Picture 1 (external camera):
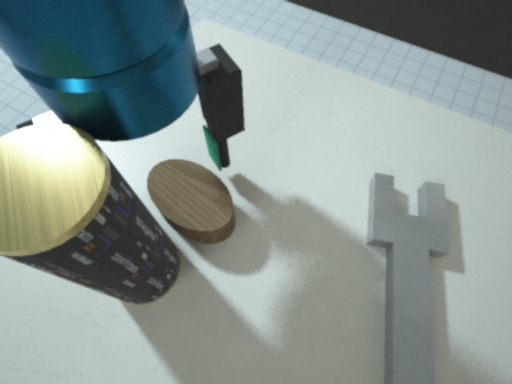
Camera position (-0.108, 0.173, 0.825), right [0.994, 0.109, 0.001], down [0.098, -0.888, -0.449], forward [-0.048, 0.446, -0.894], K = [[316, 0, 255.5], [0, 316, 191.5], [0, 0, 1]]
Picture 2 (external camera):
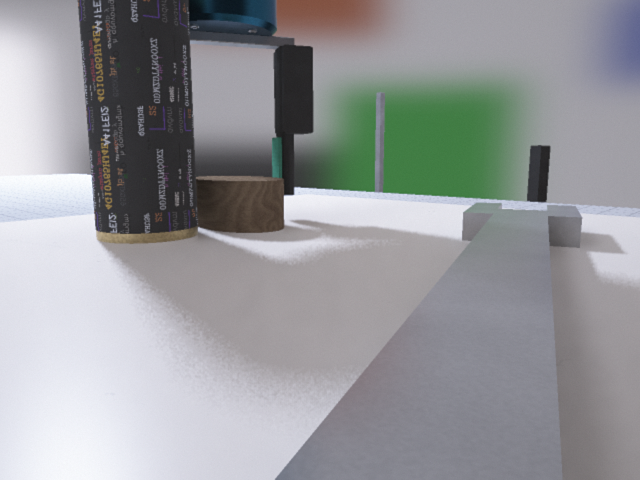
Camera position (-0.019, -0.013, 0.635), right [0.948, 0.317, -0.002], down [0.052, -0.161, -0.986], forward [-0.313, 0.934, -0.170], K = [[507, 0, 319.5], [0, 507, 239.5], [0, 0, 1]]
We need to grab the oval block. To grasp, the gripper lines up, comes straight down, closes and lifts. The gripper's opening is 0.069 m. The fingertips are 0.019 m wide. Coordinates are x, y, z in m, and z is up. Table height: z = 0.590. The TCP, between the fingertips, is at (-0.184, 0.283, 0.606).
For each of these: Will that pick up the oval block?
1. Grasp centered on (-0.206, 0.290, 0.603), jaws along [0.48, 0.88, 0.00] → No.
